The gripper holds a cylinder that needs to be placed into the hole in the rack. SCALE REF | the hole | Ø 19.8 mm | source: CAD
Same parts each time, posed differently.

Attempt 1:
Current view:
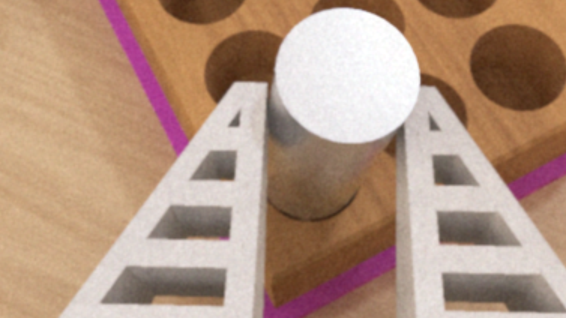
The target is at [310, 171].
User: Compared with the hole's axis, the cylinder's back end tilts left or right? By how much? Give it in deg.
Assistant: right, 6.3°

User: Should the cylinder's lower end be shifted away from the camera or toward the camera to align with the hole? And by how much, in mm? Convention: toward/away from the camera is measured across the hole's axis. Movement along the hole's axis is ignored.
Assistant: toward, 0.1 mm

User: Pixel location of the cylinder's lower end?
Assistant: [309, 168]

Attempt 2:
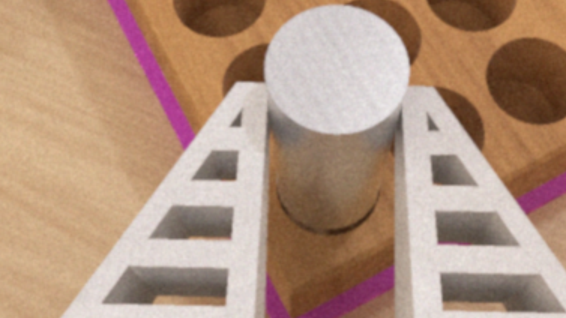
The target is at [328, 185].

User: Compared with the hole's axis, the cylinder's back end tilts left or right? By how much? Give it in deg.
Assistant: left, 0.2°

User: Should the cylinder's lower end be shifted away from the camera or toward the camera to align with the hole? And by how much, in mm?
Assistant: 0.0 mm

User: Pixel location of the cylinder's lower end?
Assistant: [328, 179]

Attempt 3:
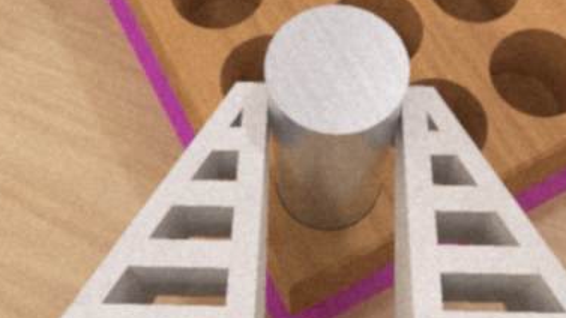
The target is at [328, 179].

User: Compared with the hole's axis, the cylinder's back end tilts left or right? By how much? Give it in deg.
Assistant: 0.0°

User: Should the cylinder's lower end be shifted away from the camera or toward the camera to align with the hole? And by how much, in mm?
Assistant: 0.0 mm

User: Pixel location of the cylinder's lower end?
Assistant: [328, 179]

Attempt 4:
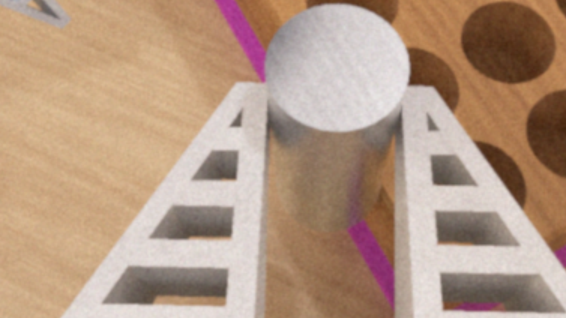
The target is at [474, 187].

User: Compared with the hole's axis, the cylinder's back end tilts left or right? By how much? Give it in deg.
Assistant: right, 0.1°

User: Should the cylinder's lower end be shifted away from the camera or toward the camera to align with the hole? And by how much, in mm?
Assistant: away, 9.9 mm

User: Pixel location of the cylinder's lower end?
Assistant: [328, 182]
